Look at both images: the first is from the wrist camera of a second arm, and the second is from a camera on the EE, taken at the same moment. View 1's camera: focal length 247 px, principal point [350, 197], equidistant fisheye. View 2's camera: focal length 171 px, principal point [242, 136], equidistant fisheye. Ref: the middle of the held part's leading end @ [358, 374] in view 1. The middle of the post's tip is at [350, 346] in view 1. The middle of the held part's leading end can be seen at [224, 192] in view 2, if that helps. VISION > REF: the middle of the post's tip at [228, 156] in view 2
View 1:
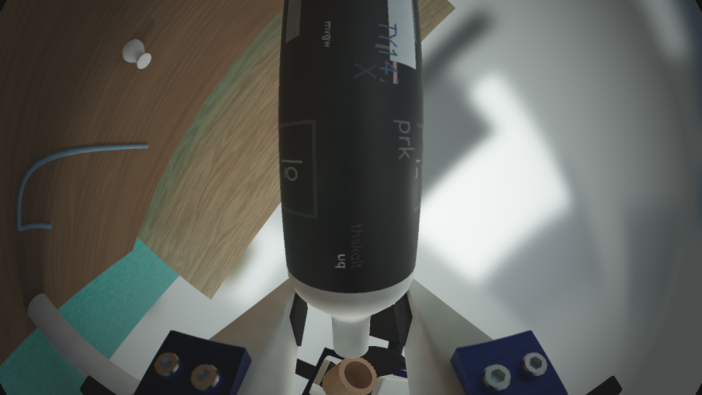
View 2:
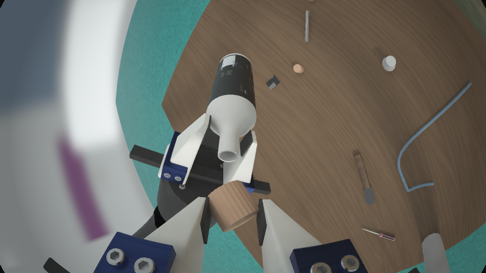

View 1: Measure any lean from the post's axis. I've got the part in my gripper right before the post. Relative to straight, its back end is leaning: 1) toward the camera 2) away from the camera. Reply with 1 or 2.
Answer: 2

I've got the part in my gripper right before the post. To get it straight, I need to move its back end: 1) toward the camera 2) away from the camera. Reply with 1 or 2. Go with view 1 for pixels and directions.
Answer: 1

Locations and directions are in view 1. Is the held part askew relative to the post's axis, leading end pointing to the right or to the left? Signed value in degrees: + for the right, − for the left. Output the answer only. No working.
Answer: 30

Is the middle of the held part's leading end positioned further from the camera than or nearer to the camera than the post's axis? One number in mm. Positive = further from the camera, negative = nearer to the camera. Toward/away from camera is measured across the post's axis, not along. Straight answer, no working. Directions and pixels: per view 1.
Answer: 6

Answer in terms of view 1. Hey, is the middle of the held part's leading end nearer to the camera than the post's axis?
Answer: no
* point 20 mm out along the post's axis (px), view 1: [350, 378]
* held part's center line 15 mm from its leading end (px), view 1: [341, 385]
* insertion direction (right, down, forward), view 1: [0.00, -0.98, -0.21]
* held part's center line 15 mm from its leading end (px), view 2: [240, 219]
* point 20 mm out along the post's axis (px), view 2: [226, 188]
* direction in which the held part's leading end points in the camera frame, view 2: [-0.52, -0.68, 0.51]
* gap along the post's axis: 25 mm
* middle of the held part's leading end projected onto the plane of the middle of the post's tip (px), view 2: [227, 149]
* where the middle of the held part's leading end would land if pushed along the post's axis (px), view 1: [359, 335]
